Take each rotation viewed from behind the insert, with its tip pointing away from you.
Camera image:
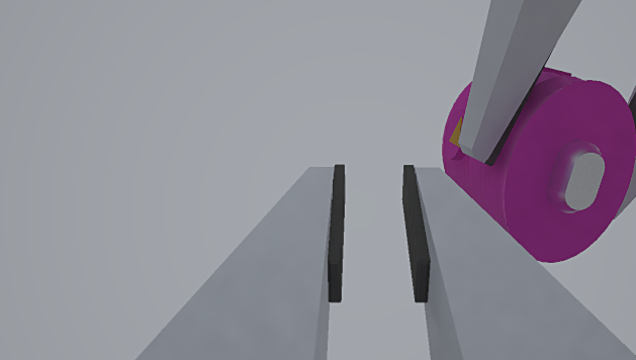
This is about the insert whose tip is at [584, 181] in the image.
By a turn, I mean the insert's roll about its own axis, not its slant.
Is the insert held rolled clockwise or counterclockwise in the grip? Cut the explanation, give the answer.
clockwise
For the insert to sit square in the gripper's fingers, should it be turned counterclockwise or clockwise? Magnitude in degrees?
13° counterclockwise
